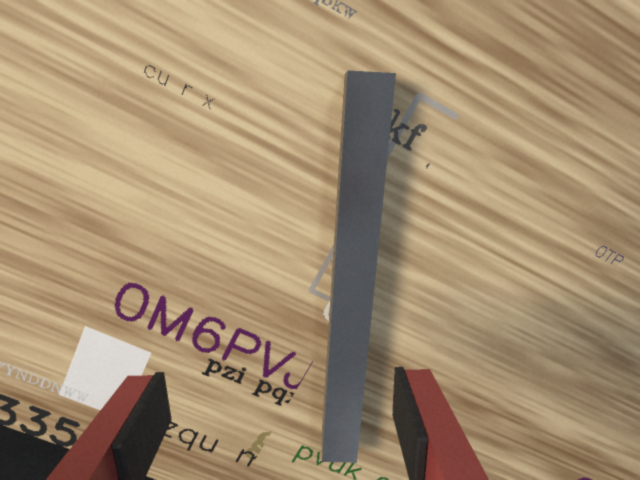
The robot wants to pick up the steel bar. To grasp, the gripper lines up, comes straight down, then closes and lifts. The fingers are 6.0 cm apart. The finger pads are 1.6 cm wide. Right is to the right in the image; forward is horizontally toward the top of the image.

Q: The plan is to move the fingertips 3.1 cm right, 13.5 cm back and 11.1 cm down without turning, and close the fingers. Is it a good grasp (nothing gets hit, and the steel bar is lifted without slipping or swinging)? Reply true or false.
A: false

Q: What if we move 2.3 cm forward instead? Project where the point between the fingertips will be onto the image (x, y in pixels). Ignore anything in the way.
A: [278, 317]

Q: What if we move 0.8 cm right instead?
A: [312, 392]

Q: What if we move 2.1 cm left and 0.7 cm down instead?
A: [208, 378]

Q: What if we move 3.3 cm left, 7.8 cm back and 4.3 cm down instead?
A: [218, 476]

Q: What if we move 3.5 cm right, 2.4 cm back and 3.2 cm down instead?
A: [385, 386]

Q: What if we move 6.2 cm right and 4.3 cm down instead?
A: [457, 313]

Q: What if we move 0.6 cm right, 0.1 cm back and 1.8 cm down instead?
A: [303, 357]
